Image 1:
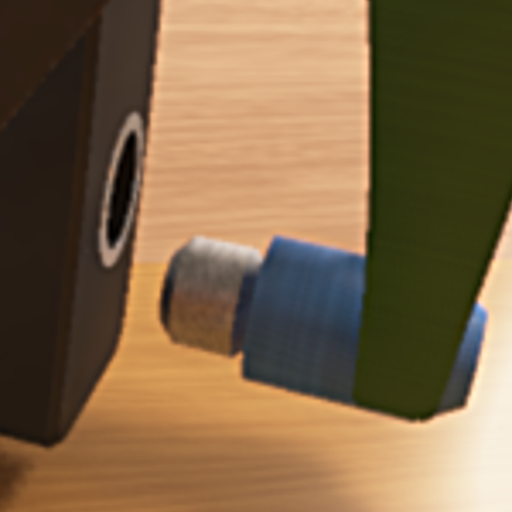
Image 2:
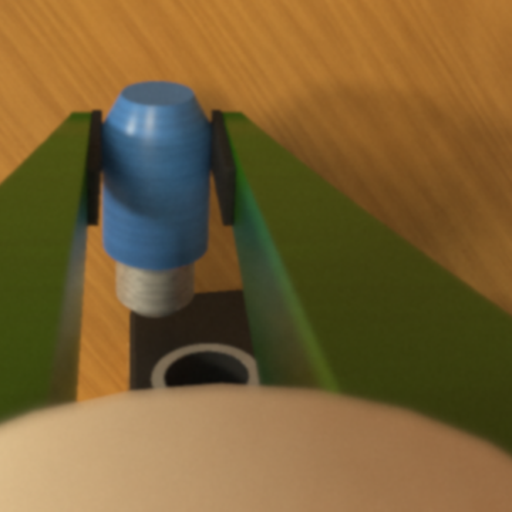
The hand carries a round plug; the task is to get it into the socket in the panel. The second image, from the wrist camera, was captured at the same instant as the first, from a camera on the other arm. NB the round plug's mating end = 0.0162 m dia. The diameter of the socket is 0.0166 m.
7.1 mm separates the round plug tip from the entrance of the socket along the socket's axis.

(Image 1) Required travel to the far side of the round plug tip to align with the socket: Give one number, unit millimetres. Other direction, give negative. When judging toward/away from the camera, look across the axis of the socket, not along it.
-14.8

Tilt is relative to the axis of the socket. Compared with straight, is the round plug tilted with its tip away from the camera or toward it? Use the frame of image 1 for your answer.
It's tilted with its tip away from the camera.
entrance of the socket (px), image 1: (122, 190)
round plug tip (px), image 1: (170, 286)
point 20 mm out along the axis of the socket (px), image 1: (266, 219)
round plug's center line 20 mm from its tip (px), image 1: (300, 317)
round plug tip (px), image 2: (154, 301)
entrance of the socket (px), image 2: (206, 376)
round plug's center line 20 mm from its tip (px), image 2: (155, 215)
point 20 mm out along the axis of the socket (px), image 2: (200, 285)
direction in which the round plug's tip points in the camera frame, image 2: [-0.01, 0.94, 0.34]
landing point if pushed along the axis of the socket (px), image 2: (157, 330)
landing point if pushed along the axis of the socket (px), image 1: (125, 276)

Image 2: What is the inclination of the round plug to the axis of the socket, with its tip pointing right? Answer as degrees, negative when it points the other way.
-5

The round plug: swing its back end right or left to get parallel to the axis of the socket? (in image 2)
left
